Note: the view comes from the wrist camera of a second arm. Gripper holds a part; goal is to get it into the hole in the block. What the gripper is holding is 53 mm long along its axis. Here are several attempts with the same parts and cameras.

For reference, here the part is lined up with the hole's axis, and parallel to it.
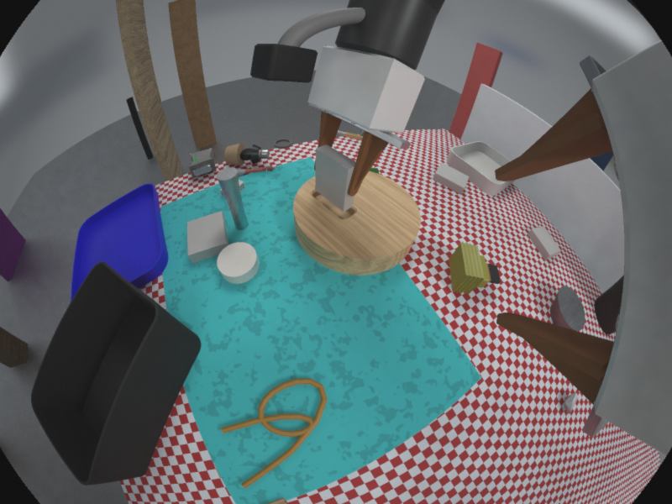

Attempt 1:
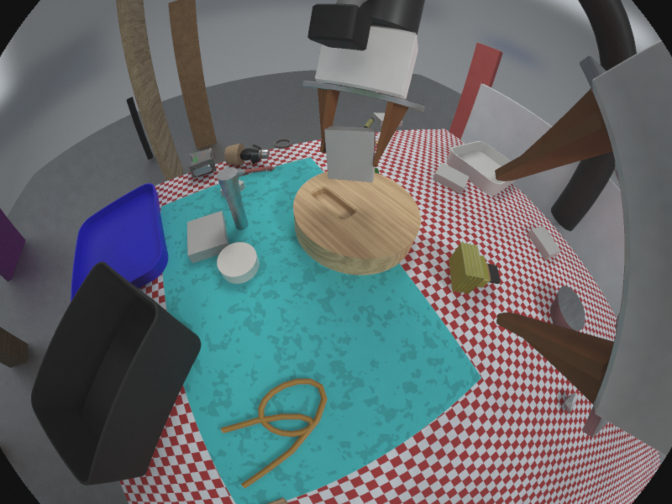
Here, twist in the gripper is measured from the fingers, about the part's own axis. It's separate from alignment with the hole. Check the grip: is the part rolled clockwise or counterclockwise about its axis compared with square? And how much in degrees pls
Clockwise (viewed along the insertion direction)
6° counterclockwise
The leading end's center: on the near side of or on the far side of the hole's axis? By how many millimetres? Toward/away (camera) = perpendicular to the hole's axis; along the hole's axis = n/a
7.4 mm to the far side

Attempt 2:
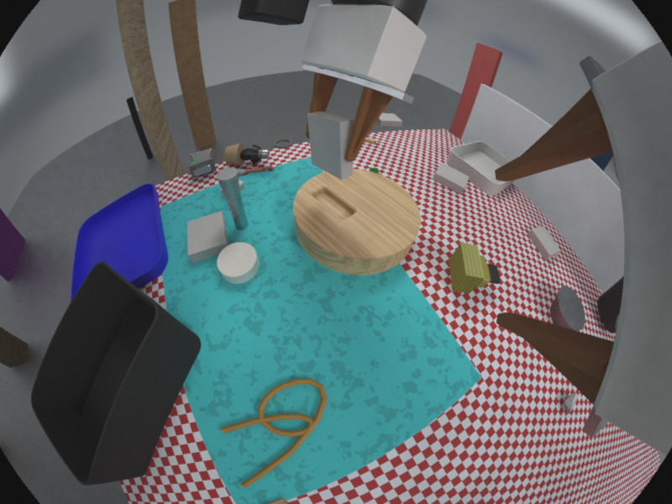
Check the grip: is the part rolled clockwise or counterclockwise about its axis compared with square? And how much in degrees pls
3° clockwise
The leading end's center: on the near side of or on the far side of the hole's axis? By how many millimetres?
4.5 mm to the near side

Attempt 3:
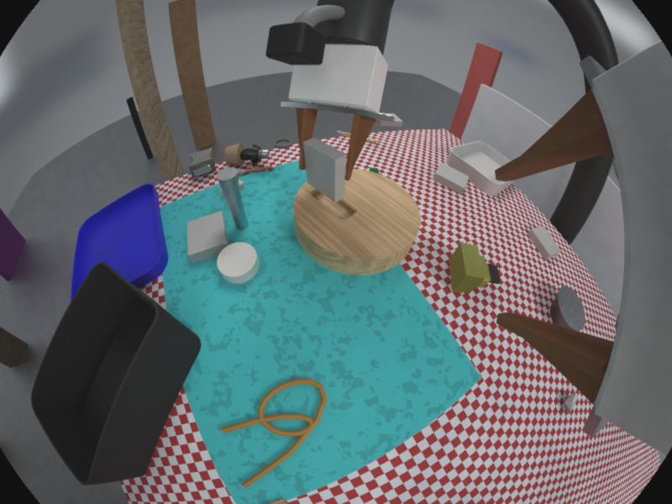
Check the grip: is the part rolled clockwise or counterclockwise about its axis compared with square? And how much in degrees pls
24° clockwise
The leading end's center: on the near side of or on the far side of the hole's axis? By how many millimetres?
6.9 mm to the far side

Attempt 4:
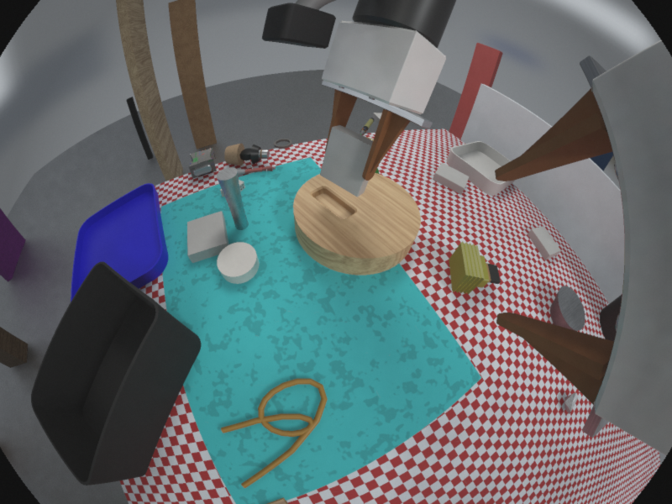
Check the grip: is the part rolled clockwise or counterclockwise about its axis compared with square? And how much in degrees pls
14° counterclockwise
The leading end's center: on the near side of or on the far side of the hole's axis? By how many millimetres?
5.5 mm to the near side

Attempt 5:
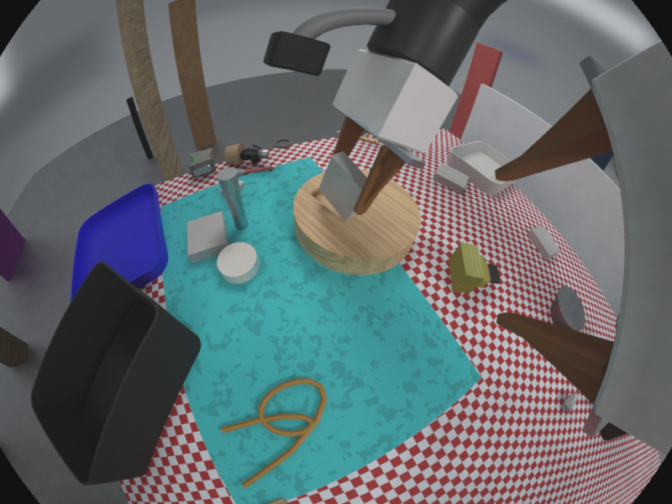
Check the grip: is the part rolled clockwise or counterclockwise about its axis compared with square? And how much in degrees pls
19° counterclockwise
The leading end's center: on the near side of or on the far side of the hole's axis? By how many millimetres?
11.0 mm to the near side

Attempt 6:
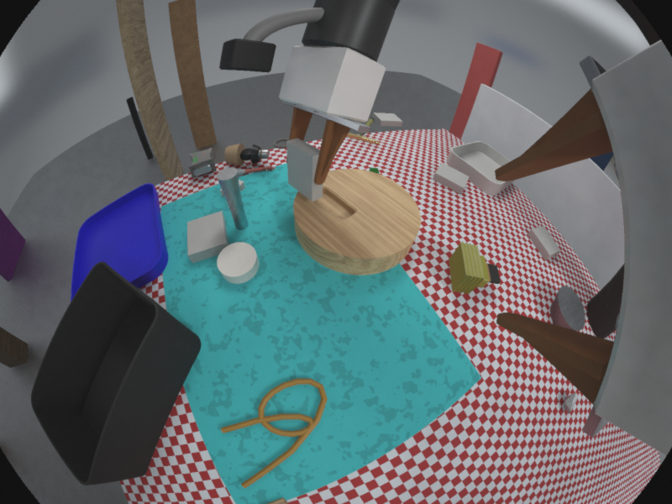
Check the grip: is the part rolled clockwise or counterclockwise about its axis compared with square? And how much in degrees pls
0°
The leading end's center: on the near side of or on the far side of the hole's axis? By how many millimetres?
11.5 mm to the far side

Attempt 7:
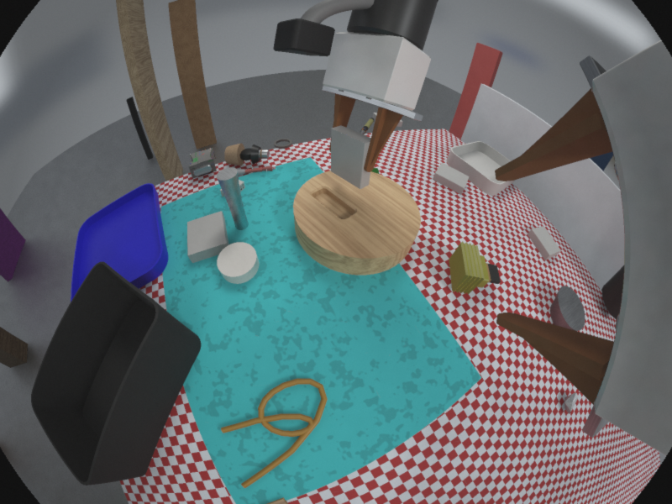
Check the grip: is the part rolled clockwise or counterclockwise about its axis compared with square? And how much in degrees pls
0°
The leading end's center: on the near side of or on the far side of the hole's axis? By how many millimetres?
19.0 mm to the far side
